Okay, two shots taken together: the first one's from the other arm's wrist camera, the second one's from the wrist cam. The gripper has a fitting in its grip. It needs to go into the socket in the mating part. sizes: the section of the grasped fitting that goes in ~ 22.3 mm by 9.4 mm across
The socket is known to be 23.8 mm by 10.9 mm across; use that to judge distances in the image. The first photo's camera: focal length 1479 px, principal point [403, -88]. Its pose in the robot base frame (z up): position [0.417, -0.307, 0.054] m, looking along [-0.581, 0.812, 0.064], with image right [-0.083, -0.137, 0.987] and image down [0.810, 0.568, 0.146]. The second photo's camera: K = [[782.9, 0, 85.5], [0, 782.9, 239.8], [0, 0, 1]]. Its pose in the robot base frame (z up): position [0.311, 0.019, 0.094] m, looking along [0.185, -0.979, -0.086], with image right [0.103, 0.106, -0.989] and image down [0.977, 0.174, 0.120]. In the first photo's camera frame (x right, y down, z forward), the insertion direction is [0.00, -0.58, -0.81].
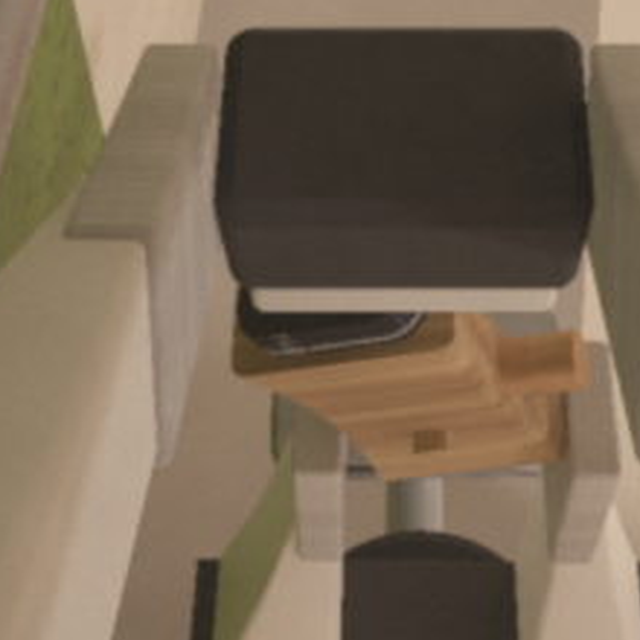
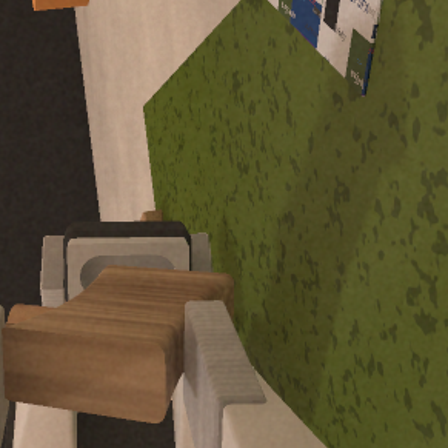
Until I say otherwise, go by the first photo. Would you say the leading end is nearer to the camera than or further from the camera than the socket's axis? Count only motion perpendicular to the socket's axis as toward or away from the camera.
further
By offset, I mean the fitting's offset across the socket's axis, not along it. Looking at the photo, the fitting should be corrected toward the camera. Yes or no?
Yes
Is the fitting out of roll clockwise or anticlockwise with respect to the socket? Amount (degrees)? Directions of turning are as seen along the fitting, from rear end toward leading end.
0.0°
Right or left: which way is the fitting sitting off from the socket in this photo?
left
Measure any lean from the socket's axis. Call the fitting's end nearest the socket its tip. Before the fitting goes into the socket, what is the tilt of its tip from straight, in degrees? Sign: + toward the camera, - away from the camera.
-2.5°
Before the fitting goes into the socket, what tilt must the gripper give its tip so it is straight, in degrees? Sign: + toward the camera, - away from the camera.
+2.5°
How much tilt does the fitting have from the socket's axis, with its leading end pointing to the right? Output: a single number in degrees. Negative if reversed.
-21.4
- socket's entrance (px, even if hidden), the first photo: [403, 229]
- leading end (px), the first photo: [318, 291]
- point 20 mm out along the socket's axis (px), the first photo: [403, 302]
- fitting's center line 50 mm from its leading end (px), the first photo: [465, 420]
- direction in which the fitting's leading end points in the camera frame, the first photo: [-0.37, -0.55, -0.75]
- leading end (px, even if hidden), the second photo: [175, 290]
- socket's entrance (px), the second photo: [128, 276]
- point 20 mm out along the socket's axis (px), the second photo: [130, 298]
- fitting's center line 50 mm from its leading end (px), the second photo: [84, 369]
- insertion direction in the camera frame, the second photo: [0.03, -0.19, 0.98]
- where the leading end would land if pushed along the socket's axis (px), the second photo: [167, 267]
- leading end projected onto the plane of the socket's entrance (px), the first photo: [308, 209]
